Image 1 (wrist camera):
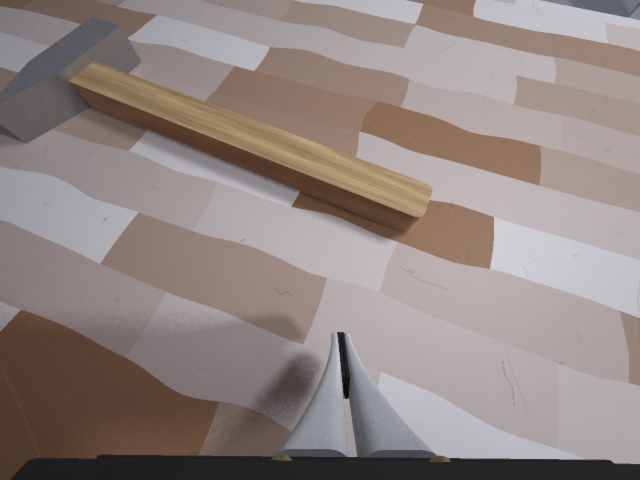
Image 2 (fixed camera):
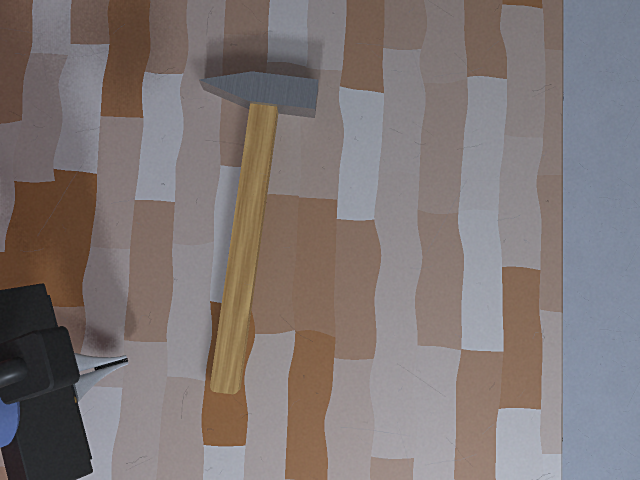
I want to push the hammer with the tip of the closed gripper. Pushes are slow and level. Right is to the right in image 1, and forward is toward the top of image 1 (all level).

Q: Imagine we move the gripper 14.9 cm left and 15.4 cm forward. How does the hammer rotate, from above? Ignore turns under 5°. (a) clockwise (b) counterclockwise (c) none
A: b

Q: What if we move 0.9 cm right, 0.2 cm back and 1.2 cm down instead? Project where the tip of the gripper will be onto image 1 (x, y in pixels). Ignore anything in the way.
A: [356, 347]

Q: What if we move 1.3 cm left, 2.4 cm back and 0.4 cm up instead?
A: [307, 411]

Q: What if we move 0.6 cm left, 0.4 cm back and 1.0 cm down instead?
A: [325, 353]
